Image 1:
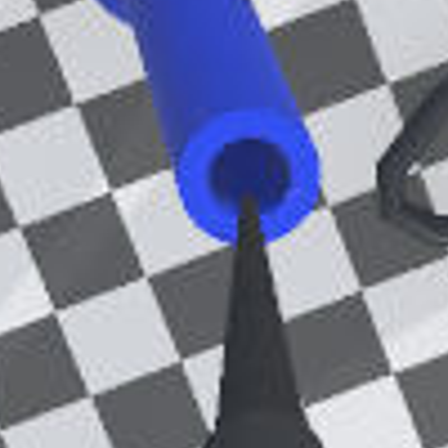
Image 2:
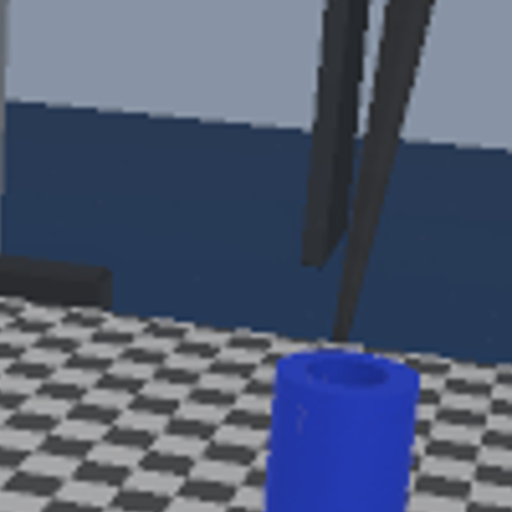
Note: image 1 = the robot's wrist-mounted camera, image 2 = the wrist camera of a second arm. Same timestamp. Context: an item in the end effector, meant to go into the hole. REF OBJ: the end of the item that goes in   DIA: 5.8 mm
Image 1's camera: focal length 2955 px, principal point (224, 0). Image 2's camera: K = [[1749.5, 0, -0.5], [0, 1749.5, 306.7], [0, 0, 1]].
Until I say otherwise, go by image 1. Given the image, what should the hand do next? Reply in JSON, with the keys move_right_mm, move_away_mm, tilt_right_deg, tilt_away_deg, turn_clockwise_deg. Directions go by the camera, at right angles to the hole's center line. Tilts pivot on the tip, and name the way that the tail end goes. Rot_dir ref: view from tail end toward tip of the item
{"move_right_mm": 0.7, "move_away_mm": -1.0, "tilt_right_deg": 4, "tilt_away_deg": 5, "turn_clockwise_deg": 0}
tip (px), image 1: (248, 201)
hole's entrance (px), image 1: (249, 177)
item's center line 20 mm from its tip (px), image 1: (252, 284)
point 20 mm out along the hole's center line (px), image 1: (283, 274)
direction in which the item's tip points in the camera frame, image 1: [-0.01, -0.21, 0.98]
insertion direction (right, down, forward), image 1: [-0.11, -0.27, 0.96]
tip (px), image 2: (338, 343)
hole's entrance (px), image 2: (347, 372)
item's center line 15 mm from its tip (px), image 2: (379, 149)
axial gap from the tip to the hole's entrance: 1.9 mm
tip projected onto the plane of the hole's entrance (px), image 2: (336, 367)
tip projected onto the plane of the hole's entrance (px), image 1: (245, 192)
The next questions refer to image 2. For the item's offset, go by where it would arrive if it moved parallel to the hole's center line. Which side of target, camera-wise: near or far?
Far.
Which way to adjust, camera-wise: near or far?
Near.
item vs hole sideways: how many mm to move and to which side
0.9 mm, right
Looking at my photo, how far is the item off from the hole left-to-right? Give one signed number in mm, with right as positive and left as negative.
-0.9 mm
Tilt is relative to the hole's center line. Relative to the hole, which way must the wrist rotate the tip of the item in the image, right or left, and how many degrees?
Right, 6 degrees
